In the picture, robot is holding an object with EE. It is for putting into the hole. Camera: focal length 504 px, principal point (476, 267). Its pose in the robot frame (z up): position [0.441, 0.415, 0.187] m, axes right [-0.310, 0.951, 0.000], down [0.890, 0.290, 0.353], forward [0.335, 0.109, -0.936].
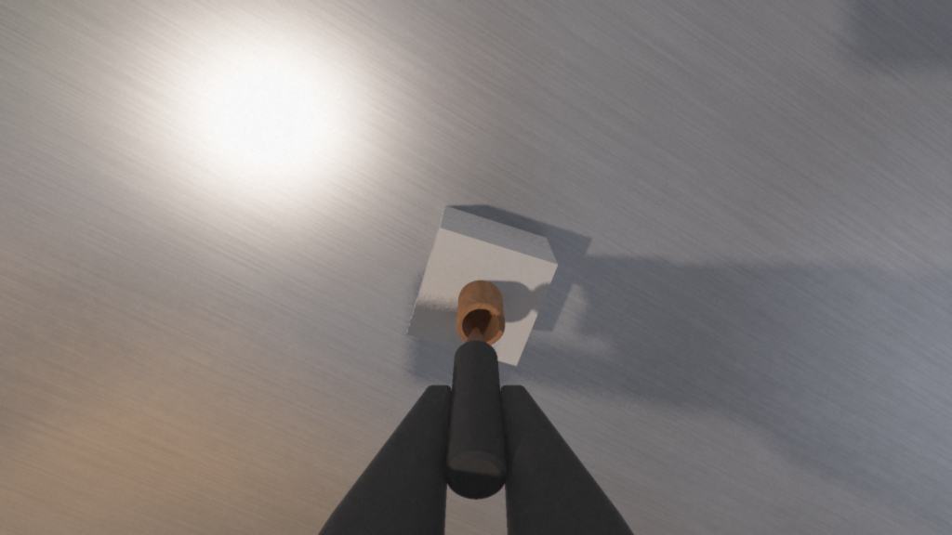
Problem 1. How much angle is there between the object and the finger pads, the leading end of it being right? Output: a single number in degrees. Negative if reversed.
0
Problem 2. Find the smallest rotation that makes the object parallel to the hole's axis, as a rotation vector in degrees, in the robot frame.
[0, 0, 0]
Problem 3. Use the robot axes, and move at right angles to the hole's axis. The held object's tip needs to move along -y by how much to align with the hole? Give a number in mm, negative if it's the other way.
-1.9
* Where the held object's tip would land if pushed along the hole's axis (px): (475, 321)
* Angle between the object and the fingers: 12°
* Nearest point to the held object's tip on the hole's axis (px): (480, 335)
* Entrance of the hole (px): (480, 325)
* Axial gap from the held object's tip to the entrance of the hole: 6.1 mm
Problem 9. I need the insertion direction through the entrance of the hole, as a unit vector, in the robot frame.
[0.00, 0.00, -1.00]
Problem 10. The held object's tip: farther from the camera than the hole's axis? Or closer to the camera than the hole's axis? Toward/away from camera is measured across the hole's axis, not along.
Closer
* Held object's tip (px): (475, 330)
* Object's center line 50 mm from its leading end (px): (475, 447)
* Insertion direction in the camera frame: [0.00, -0.35, 0.94]
